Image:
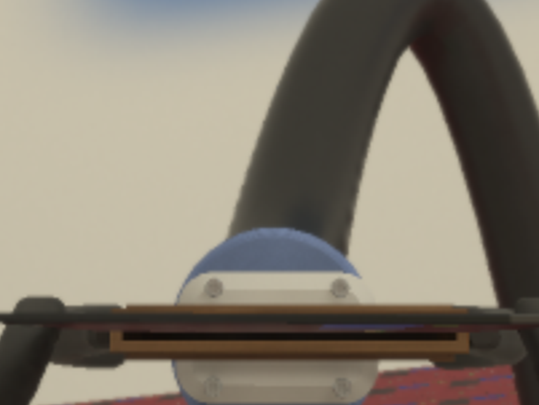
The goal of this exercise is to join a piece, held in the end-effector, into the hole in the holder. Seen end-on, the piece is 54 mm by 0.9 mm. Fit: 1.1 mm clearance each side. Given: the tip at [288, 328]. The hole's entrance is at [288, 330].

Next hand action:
It's lined up and straight, so slide it straight in.
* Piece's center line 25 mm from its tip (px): [288, 326]
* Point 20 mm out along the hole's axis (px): [288, 329]
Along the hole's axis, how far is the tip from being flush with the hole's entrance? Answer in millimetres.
Unclear from nearly end-on: probably 12 to 38 mm. A look from the side would help.
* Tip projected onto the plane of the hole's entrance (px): [288, 330]
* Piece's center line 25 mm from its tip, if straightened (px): [288, 326]
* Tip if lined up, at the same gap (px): [288, 328]
